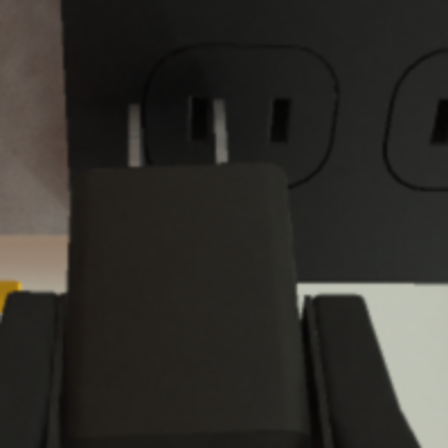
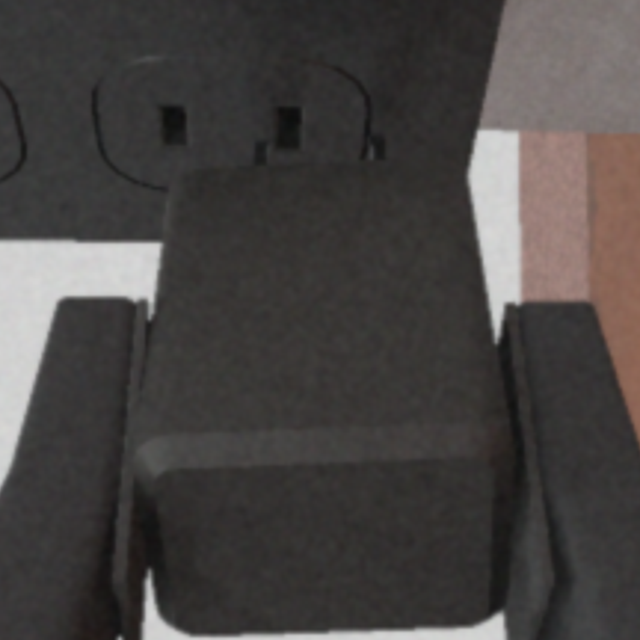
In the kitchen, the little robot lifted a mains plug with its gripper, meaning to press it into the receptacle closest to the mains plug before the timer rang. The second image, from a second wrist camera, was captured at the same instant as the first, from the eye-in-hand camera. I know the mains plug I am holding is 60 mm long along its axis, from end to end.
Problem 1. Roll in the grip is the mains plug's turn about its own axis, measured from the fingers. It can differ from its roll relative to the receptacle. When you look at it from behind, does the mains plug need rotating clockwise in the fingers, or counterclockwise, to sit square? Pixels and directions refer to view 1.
clockwise
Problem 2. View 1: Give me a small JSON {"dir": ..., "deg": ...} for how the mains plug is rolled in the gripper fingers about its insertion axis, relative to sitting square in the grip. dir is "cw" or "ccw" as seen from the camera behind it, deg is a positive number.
{"dir": "ccw", "deg": 4}
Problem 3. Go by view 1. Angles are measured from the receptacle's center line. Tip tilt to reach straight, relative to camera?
23° away from the camera.
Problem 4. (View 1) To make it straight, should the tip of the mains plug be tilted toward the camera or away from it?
The tip should be tilted 23° away from the camera.
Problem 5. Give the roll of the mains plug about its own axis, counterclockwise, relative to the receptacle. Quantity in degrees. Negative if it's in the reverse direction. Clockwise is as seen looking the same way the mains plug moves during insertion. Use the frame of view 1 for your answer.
5
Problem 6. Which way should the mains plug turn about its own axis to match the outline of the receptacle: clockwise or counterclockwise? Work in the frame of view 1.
clockwise
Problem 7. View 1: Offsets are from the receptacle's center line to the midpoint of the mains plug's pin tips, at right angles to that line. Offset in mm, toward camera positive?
3.6 mm
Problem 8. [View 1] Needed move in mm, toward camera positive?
-3.6 mm
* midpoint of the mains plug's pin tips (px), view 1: (177, 114)
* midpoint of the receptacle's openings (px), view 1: (239, 121)
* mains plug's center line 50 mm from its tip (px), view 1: (185, 408)
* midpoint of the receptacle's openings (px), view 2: (232, 129)
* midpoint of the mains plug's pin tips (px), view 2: (320, 160)
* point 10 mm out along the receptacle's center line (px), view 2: (229, 204)
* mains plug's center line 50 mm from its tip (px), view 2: (325, 464)
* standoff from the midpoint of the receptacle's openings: 2.5 mm
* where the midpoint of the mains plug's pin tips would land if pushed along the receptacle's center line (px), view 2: (320, 142)
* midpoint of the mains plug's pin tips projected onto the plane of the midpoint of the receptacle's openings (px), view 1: (177, 107)
